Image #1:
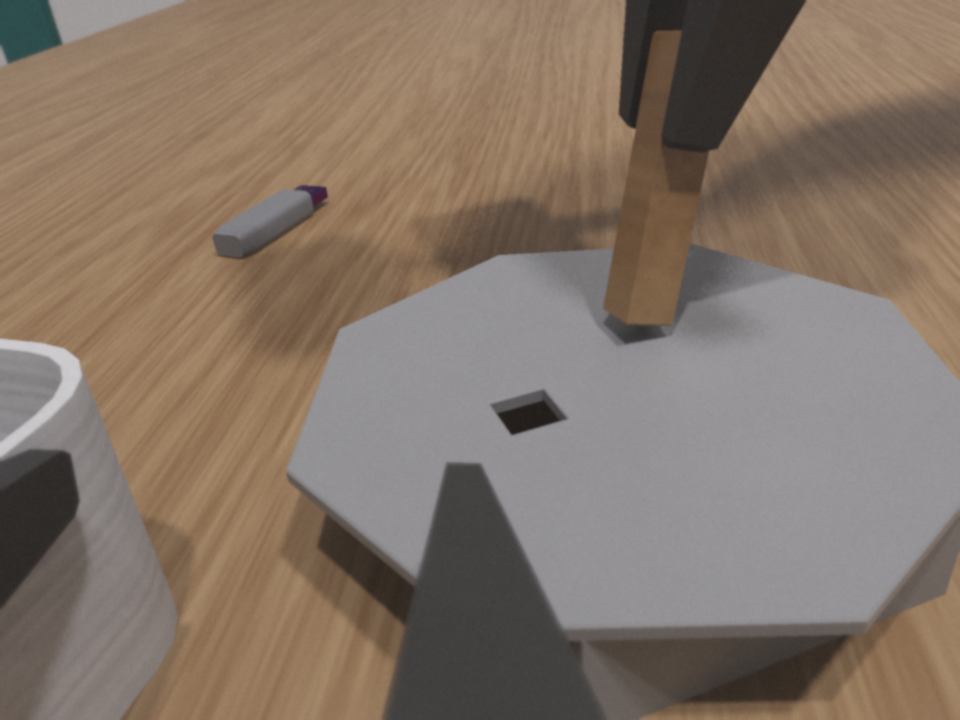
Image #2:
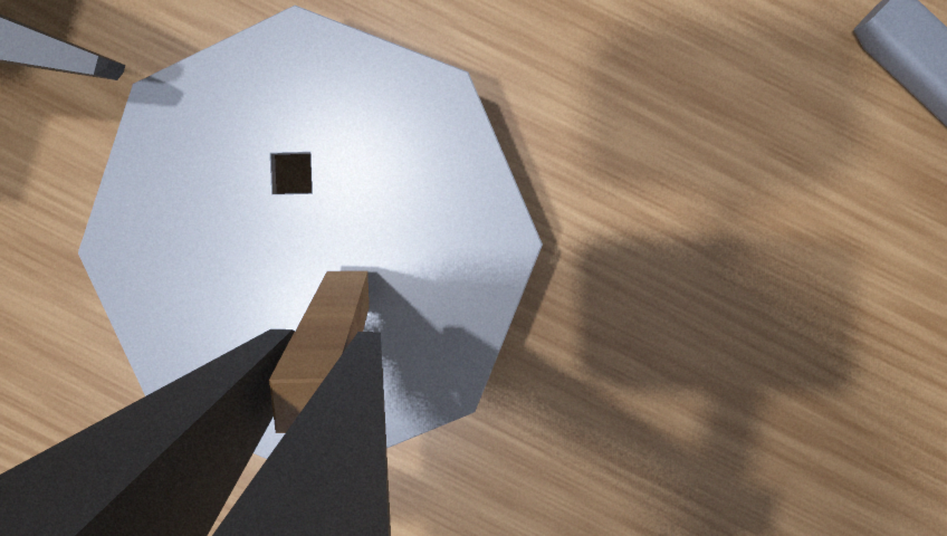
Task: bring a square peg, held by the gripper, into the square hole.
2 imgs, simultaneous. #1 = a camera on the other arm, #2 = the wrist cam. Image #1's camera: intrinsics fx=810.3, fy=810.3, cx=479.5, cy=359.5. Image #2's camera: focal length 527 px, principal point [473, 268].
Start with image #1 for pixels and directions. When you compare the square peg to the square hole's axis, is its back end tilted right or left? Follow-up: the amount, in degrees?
Right, 10°
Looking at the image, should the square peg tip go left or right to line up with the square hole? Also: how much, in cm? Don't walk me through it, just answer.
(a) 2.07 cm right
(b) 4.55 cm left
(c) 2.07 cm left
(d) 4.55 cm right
c
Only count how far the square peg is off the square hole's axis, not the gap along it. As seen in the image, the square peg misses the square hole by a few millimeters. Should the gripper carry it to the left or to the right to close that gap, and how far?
To the left, 20.7 mm
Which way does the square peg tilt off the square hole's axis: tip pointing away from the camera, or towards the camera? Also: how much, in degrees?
Towards, 14°
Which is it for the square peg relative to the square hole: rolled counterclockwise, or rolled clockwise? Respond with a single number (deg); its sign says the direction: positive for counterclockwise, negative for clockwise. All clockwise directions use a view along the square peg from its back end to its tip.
-2
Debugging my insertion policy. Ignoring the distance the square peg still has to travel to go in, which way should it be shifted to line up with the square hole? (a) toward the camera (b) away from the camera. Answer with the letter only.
a
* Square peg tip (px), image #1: [636, 318]
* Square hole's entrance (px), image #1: [528, 410]
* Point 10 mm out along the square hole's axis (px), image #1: [525, 363]
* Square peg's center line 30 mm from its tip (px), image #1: [666, 167]
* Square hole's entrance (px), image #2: [291, 173]
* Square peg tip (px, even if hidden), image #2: [348, 288]
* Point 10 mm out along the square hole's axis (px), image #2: [275, 168]
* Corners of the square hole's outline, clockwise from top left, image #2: [270, 153], [310, 152], [312, 193], [272, 194]
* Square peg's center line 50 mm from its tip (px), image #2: [308, 395]
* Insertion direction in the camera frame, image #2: [0.05, -0.07, 1.00]
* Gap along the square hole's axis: 0.34 cm
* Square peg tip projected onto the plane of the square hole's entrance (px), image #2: [352, 287]
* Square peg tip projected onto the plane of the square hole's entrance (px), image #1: [636, 332]
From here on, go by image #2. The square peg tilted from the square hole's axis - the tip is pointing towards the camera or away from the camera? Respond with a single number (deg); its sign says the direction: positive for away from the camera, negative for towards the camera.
+8
